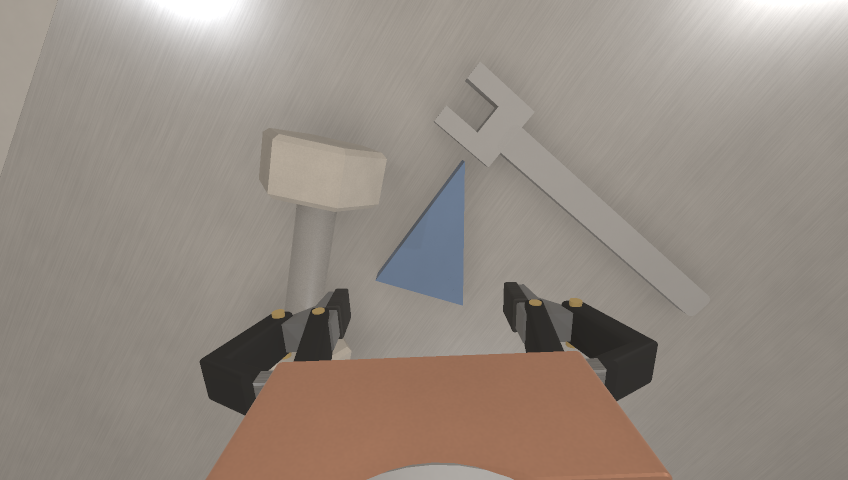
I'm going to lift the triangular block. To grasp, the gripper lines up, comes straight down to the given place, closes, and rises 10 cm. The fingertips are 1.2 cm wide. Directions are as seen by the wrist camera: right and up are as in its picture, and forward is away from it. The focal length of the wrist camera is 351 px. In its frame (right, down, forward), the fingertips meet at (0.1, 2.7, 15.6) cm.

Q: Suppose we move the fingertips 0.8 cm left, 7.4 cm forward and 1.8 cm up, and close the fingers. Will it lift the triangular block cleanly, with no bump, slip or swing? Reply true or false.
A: false
